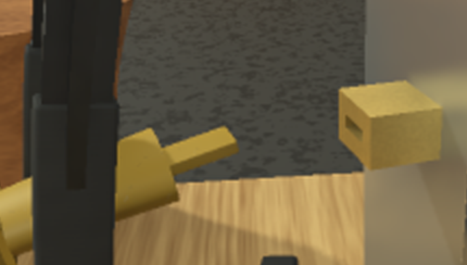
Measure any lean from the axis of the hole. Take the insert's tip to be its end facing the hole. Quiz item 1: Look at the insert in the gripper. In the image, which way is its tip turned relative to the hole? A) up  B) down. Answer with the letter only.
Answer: A

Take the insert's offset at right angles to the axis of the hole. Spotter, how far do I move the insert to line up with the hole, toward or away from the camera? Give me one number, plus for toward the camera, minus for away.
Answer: +3.2 mm

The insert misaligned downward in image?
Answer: No

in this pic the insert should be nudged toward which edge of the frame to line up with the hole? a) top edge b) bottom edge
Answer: b

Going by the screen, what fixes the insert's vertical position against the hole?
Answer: Bring it lower
